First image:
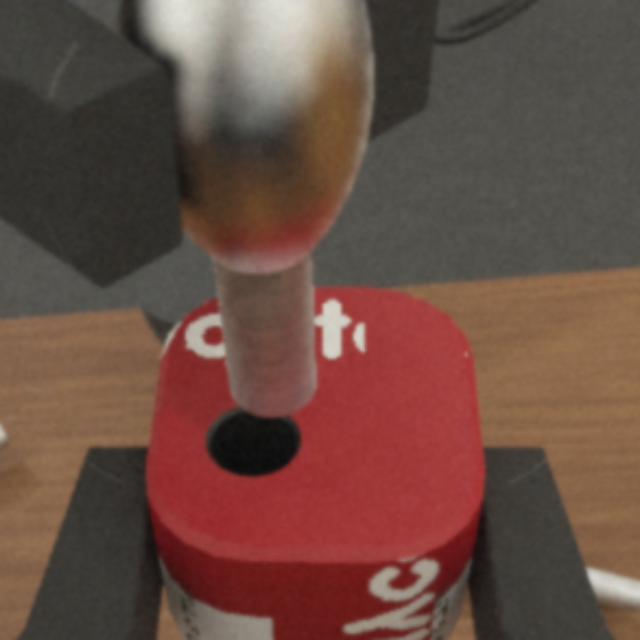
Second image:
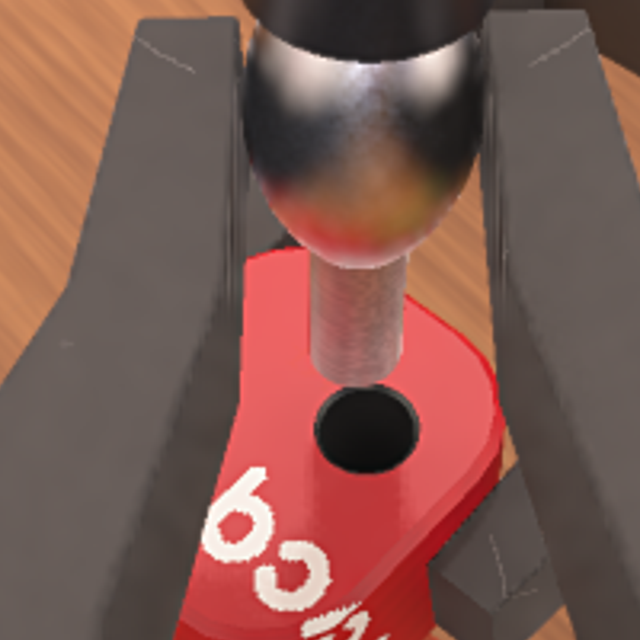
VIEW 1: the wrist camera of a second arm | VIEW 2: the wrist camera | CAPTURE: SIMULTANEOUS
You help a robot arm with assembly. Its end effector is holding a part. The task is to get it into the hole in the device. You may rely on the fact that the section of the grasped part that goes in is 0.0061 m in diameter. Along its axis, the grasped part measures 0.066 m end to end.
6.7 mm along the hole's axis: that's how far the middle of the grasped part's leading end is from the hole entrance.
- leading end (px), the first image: [273, 386]
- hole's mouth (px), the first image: [253, 439]
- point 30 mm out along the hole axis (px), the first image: [229, 81]
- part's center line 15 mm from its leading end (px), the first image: [258, 217]
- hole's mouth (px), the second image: [366, 428]
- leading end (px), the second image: [354, 350]
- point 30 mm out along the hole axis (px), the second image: [358, 142]
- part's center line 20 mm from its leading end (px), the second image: [361, 155]
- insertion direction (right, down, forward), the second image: [0.03, 0.68, 0.73]
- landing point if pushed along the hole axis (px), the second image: [356, 405]
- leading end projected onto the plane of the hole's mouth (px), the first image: [276, 448]

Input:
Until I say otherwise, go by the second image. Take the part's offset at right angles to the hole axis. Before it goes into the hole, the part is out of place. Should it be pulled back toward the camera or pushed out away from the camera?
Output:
Pulled back

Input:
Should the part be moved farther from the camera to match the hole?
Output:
No

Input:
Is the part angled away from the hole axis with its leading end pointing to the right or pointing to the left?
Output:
left
